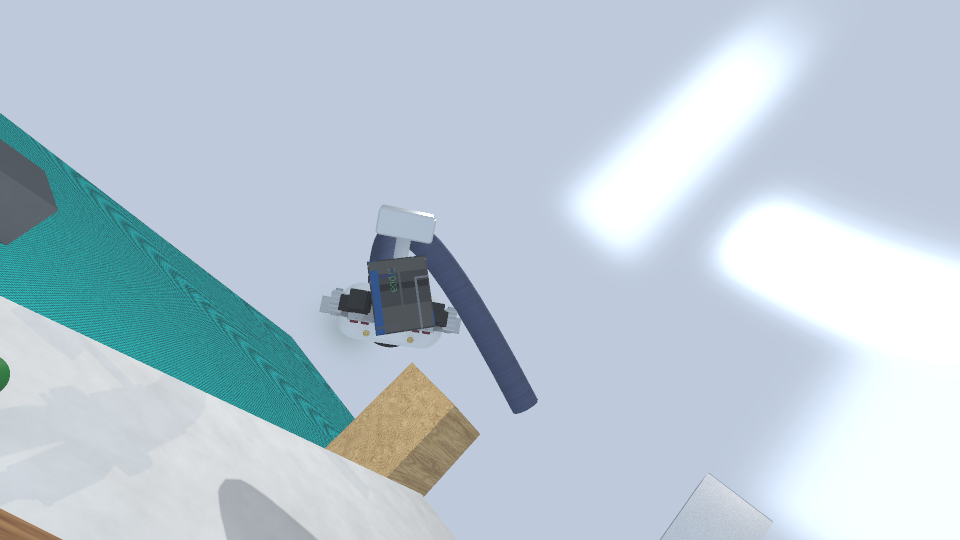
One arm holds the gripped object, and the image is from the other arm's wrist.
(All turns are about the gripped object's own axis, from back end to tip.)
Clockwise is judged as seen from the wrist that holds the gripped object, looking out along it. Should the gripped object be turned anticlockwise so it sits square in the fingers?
yes
